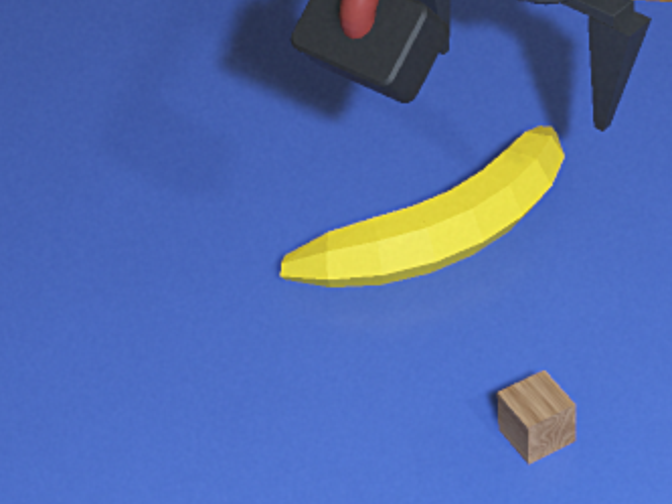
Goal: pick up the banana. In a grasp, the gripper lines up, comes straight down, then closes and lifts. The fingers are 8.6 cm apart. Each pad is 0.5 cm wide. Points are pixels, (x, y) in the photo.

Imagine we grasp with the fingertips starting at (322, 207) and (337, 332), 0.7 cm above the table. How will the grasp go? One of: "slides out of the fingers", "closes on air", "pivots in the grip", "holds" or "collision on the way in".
holds
